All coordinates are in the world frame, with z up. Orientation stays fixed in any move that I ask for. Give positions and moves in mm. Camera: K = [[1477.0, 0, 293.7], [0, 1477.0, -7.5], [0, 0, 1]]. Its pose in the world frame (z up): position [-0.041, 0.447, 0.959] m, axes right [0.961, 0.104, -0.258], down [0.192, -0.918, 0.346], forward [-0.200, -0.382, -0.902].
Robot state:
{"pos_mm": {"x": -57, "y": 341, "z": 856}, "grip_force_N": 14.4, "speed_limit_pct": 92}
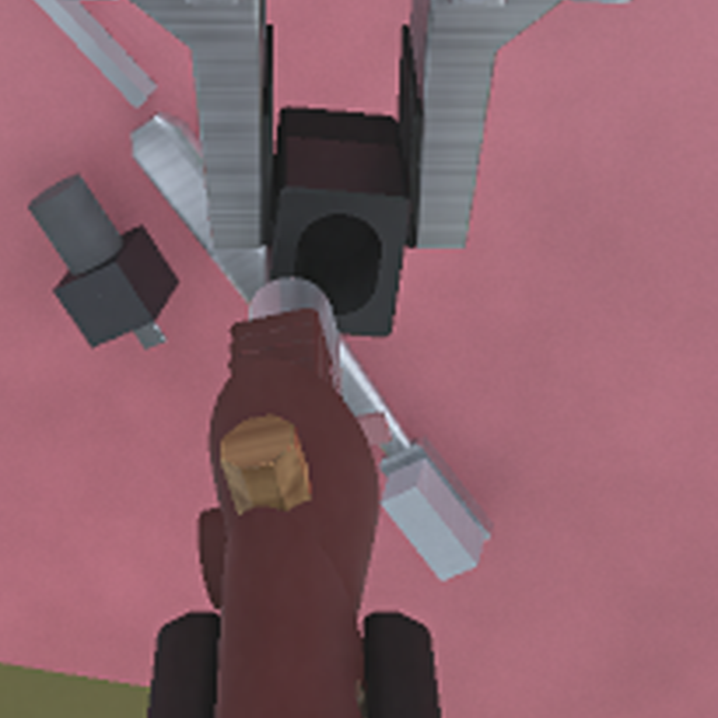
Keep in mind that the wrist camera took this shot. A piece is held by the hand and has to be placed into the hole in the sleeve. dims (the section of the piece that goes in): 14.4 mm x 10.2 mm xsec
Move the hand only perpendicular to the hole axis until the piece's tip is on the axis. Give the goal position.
{"x": -52, "y": 346, "z": 855}
